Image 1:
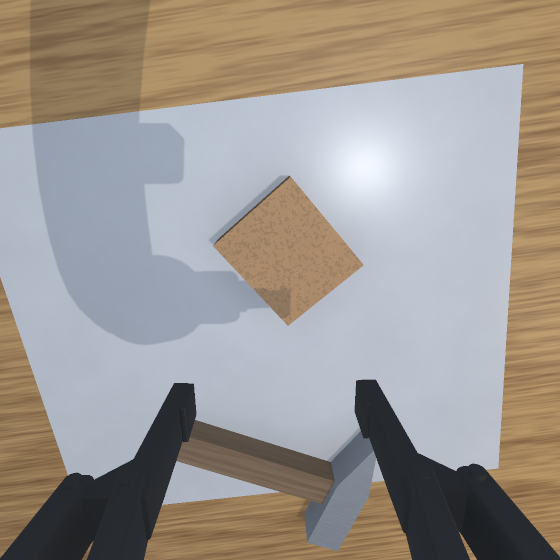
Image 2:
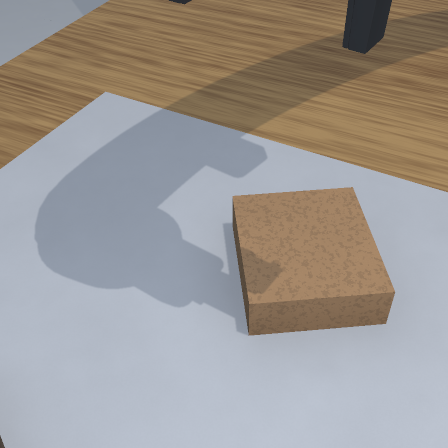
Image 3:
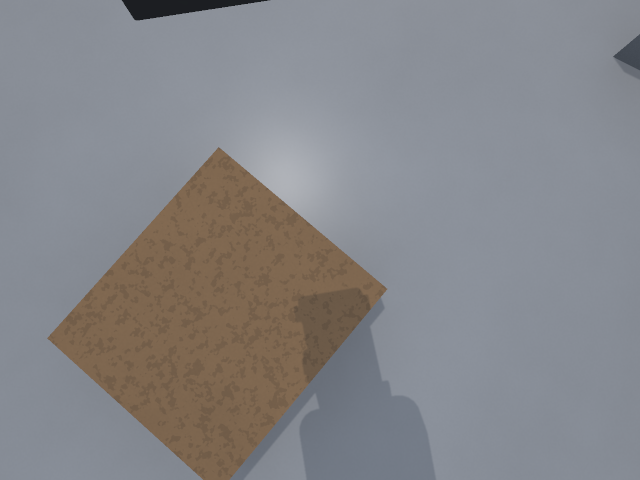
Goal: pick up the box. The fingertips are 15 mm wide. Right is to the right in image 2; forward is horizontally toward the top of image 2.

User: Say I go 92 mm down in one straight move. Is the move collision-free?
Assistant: Yes
